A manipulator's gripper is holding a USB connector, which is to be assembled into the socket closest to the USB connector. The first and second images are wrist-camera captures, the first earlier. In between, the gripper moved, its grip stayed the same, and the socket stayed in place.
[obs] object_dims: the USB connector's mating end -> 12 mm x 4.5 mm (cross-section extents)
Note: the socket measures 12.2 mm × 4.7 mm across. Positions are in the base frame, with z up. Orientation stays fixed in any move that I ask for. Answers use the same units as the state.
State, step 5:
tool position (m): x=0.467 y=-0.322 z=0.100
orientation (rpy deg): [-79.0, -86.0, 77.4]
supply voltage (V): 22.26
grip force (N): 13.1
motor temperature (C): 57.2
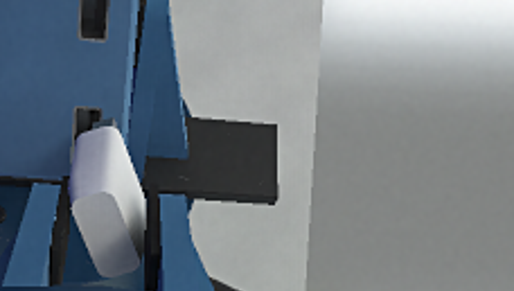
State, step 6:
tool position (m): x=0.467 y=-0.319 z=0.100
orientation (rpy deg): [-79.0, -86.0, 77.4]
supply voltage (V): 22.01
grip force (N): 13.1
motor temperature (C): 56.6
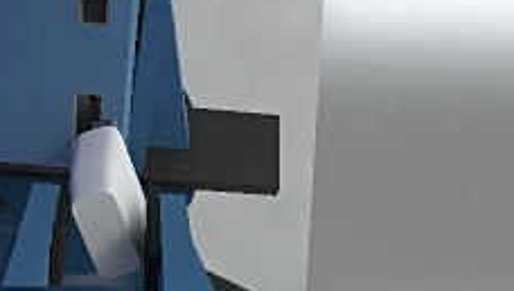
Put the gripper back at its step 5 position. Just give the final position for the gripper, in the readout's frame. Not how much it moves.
x=0.467 y=-0.322 z=0.100
